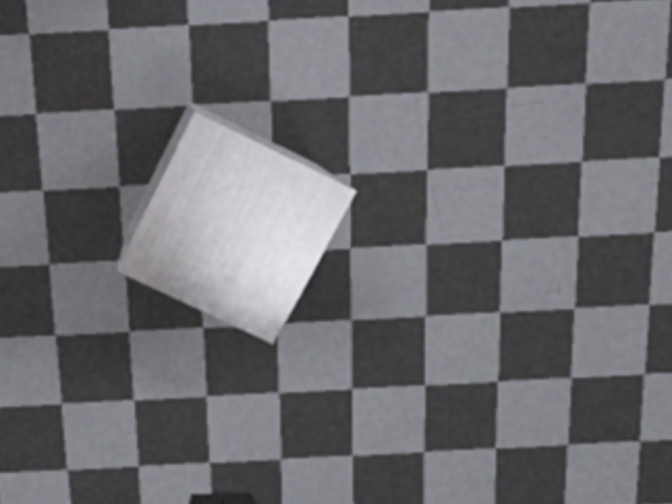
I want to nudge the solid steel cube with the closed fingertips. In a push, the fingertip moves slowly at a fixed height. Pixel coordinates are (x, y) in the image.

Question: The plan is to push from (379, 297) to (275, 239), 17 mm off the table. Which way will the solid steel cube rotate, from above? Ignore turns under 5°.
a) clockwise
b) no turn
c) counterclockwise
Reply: b
